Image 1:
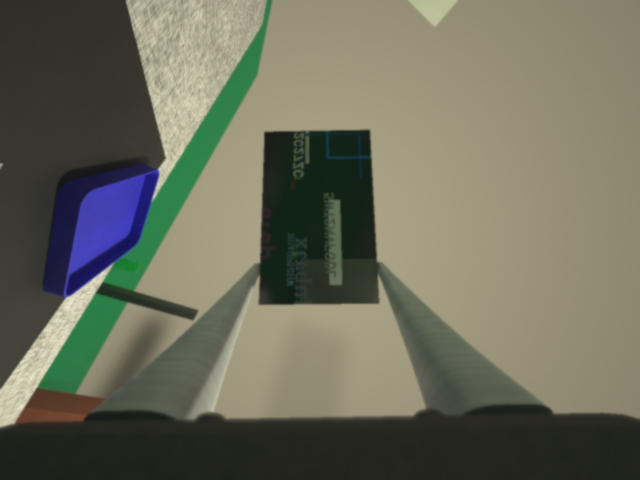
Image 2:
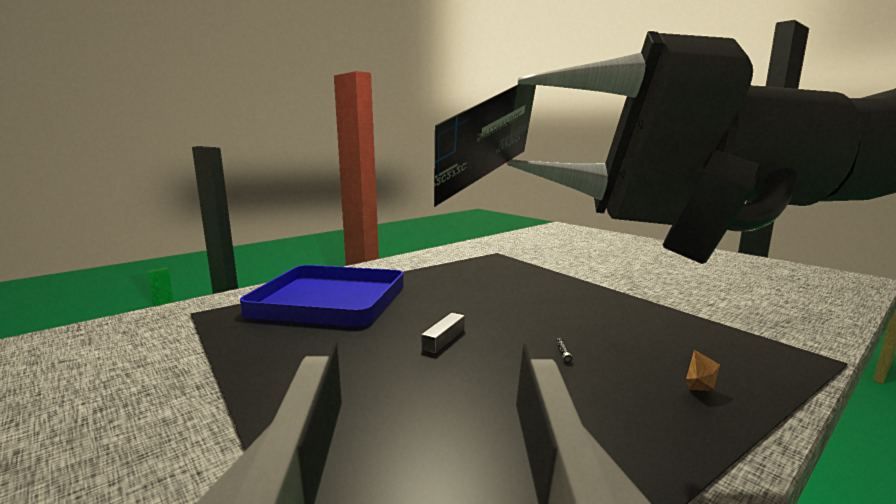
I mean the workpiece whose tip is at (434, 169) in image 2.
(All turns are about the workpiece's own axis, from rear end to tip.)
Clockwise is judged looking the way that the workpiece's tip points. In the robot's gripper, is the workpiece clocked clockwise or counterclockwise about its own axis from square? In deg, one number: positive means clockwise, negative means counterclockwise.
-1
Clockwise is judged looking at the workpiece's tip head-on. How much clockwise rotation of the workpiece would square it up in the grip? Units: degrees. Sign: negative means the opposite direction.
-1
